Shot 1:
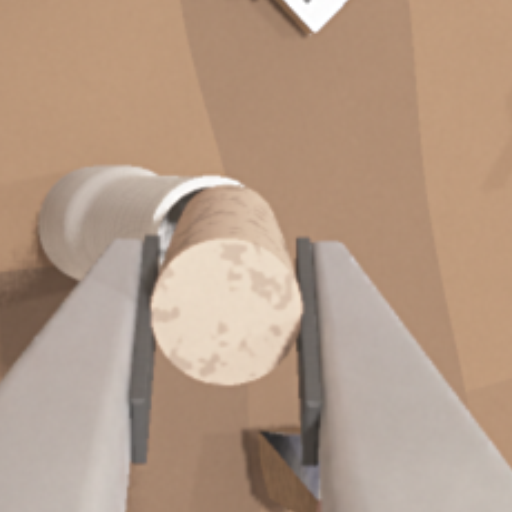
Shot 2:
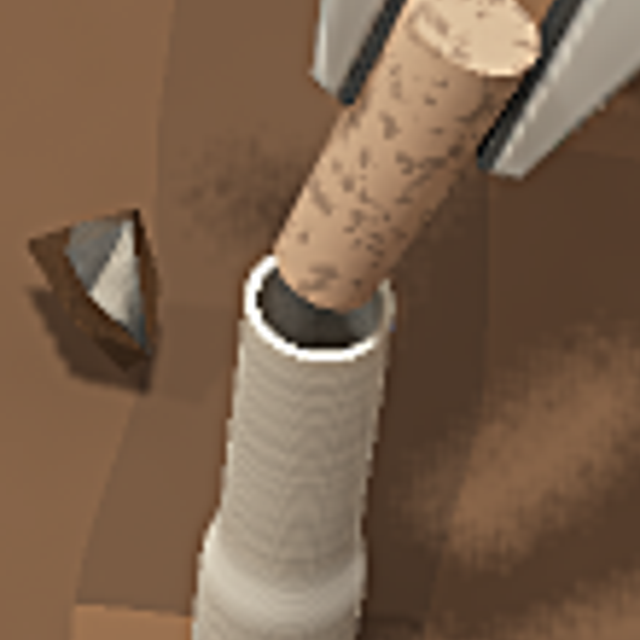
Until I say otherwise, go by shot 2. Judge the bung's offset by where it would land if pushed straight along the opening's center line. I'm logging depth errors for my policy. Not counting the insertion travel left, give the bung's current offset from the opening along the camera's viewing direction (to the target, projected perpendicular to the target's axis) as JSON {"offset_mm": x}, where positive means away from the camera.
{"offset_mm": -2}
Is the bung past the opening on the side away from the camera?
No
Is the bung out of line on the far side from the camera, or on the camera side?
On the camera side, 2 mm.
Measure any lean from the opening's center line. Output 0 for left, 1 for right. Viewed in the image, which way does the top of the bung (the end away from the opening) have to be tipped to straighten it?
0
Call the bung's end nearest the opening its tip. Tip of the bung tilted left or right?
Left
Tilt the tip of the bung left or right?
Right
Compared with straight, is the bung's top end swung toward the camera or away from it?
The top end is swung away from the camera.
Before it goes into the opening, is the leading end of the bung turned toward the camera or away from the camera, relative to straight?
toward
